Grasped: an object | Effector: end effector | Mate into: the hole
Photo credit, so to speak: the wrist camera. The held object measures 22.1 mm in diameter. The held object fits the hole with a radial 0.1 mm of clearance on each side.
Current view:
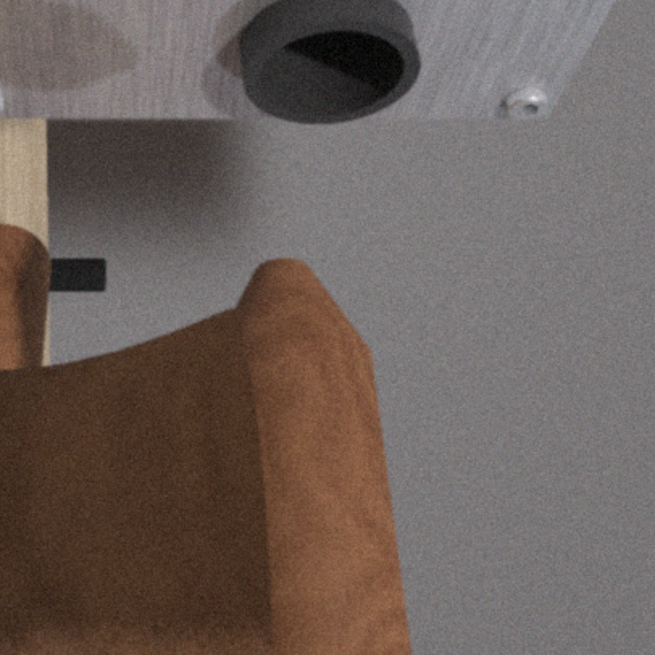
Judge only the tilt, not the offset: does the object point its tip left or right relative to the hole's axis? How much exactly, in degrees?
1.5 degrees right

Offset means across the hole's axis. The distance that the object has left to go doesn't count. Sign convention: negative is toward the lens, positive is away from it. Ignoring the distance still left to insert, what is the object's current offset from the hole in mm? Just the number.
7.0

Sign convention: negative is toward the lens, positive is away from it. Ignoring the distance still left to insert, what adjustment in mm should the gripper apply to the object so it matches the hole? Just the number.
-7.0

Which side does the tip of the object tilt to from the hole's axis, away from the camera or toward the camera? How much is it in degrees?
1.0 degrees away

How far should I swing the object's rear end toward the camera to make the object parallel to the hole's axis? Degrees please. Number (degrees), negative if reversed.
-1.0
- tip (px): (282, 270)
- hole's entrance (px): (330, 75)
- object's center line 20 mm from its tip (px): (293, 409)
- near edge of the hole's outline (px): (326, 31)
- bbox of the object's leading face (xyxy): [255, 258, 309, 282]
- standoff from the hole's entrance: 28.3 mm
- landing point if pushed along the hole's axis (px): (264, 109)
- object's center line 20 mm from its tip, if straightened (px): (297, 410)
